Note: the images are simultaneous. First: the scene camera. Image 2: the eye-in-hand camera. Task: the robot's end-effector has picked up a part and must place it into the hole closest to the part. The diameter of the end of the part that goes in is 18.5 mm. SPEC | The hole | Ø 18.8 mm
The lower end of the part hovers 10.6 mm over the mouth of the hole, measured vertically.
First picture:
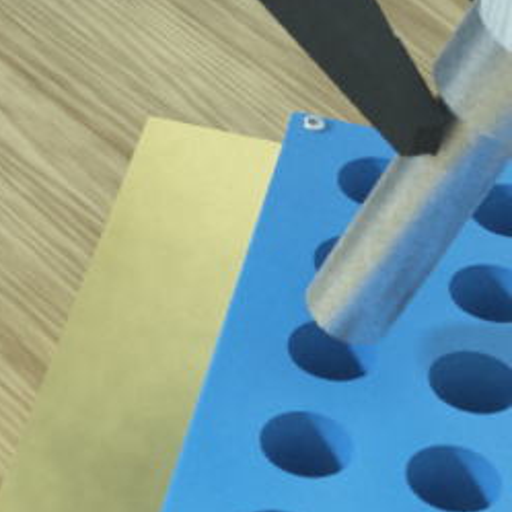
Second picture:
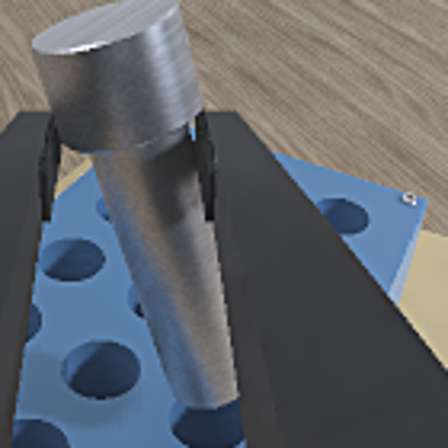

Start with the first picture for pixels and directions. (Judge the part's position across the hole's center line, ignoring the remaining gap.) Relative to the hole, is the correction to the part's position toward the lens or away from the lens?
Away from the lens

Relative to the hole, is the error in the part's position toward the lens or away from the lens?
Toward the lens

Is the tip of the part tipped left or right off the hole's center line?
left

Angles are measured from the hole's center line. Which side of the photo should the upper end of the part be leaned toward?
The left.

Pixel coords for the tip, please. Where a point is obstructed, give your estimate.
(343, 317)

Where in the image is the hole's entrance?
(332, 350)

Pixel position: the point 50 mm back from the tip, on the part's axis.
(460, 146)

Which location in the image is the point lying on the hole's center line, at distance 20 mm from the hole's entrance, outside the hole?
(346, 277)

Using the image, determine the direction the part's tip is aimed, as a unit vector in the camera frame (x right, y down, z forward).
[-0.32, 0.67, 0.67]

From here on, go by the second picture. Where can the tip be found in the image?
(213, 383)

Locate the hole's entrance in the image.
(210, 418)

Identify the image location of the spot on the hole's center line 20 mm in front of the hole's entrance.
(217, 360)

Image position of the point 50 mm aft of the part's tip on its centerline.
(152, 185)

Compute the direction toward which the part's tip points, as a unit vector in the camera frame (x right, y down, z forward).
[0.28, 0.89, 0.36]

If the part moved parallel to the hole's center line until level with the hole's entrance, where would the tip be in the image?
(209, 413)

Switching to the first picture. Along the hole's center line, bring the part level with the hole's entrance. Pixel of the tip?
(335, 355)

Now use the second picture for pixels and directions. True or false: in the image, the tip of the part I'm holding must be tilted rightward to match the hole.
False

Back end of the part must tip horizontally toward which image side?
Right
